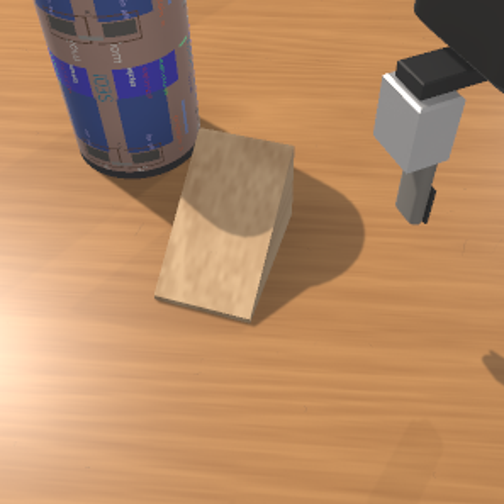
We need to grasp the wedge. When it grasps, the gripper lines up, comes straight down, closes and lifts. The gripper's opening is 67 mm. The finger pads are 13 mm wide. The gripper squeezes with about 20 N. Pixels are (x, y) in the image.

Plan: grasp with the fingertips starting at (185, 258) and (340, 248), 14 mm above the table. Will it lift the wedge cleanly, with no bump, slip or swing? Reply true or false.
false
